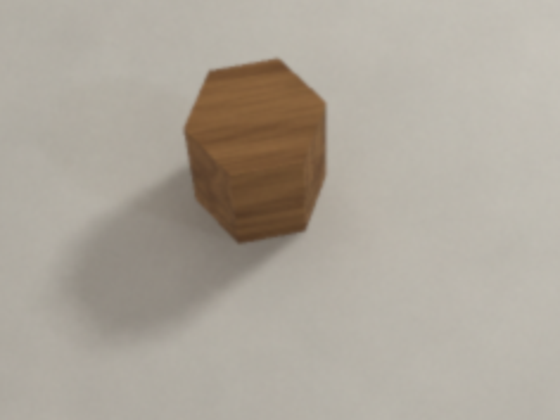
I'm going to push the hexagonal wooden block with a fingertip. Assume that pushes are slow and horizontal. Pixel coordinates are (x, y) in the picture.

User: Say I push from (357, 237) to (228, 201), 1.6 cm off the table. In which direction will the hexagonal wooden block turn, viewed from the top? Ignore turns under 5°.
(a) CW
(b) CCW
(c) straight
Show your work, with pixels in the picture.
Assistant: In the picture, it goes mostly left.
The center of mass is at (258, 152). Projected to the push's height, it's at (259, 163).
The push's line passes below the center of mass.
Pushing left, below the center of mass, turns it clockwise.
Answer: a
